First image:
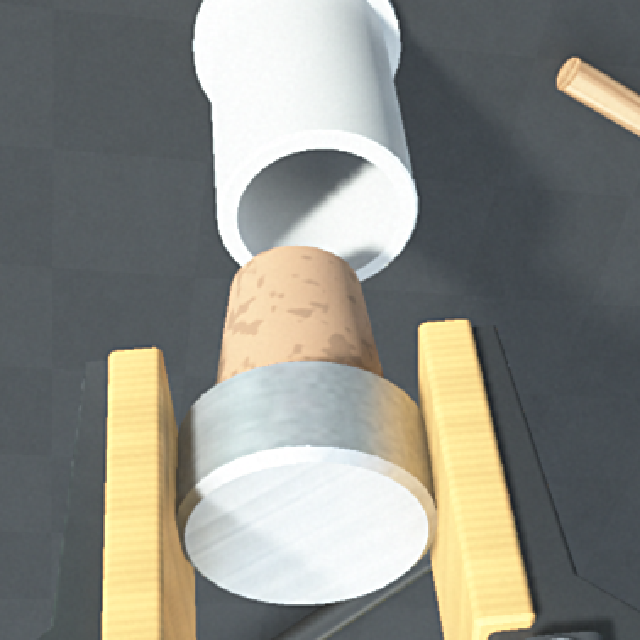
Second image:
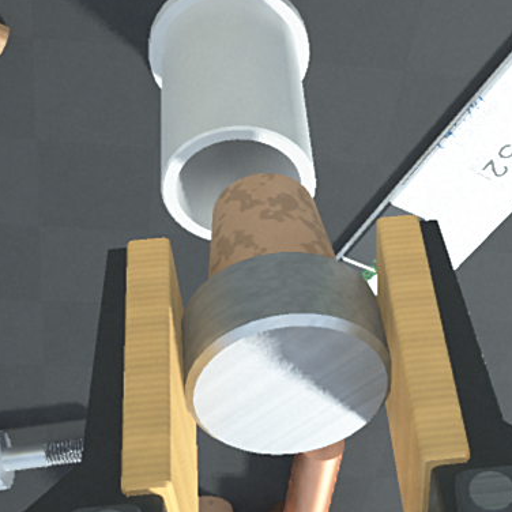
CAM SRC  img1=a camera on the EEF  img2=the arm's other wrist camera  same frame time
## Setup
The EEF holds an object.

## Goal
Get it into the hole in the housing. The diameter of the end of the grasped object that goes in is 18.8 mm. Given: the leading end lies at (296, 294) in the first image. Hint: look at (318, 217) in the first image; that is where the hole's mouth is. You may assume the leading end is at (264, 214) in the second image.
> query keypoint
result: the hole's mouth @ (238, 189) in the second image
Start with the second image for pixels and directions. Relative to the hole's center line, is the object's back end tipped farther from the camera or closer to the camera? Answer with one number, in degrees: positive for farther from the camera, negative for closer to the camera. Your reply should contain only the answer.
-2
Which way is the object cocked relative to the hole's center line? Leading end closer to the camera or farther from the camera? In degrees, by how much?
farther, 2°
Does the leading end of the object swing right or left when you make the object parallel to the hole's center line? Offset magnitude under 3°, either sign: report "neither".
neither
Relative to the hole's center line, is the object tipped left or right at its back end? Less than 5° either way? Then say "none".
none
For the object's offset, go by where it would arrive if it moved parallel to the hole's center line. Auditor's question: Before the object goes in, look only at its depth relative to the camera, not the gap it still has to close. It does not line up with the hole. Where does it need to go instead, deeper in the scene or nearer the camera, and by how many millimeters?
Deeper in the scene, 3.3 mm
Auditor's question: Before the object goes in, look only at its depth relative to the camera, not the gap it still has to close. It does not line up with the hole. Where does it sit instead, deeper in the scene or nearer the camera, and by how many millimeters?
Nearer the camera, 3.3 mm
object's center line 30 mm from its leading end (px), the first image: (305, 501)
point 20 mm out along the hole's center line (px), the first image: (333, 333)
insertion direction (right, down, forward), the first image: [-0.09, -0.77, 0.63]
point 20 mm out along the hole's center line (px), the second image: (245, 283)
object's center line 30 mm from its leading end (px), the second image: (287, 366)
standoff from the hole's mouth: 9.5 mm
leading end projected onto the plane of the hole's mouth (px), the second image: (260, 171)
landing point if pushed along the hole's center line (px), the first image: (290, 240)
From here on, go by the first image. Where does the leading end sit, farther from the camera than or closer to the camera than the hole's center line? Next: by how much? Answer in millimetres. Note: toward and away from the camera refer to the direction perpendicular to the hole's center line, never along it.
farther, 3.1 mm
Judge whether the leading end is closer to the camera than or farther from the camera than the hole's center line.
farther
